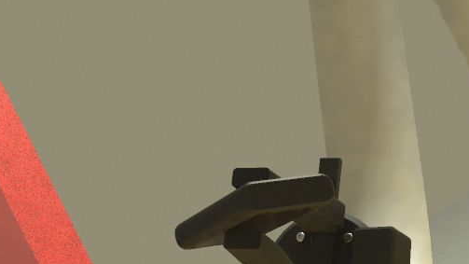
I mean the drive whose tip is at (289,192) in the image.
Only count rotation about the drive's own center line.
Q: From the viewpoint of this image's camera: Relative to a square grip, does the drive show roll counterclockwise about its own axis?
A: Yes

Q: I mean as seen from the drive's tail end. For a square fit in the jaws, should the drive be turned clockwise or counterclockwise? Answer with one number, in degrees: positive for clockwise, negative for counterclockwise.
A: -20

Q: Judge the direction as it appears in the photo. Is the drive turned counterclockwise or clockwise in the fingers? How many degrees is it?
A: Counterclockwise, 20 degrees

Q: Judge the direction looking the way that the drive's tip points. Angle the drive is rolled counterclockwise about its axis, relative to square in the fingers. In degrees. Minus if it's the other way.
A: -20
